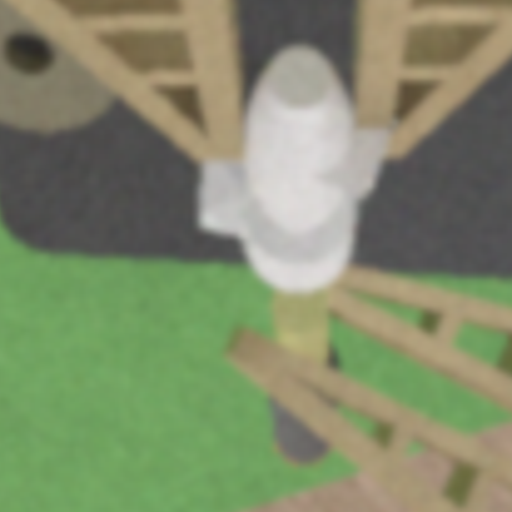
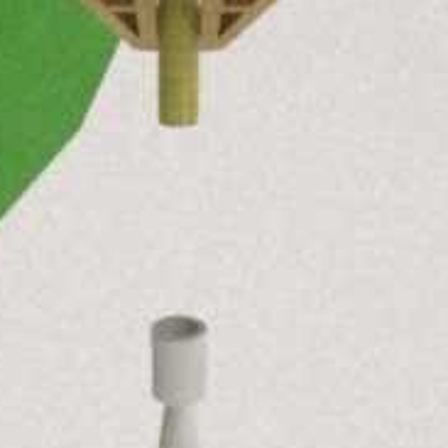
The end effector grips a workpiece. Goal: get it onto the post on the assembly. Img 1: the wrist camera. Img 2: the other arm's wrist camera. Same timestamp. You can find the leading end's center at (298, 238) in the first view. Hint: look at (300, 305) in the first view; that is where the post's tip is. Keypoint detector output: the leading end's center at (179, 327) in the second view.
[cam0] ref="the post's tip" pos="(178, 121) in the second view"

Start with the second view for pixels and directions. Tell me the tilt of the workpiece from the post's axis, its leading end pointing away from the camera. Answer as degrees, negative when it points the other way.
0
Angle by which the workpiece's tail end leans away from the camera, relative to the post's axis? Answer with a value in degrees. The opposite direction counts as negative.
0
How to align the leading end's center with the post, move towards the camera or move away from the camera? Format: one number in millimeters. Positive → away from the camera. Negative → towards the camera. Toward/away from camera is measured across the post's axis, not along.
0
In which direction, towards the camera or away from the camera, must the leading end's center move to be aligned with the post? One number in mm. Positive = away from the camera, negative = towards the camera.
0
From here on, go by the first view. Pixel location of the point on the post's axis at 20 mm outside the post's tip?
(299, 277)
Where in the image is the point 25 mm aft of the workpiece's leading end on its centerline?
(299, 188)
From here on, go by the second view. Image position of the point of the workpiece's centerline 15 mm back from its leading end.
(179, 387)
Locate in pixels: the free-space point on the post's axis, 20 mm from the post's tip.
(178, 218)
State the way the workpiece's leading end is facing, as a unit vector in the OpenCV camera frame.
[0.00, -0.89, -0.46]
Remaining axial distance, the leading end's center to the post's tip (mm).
45 mm
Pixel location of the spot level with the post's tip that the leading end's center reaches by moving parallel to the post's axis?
(179, 121)
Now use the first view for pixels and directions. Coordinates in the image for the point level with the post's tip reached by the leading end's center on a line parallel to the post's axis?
(300, 306)
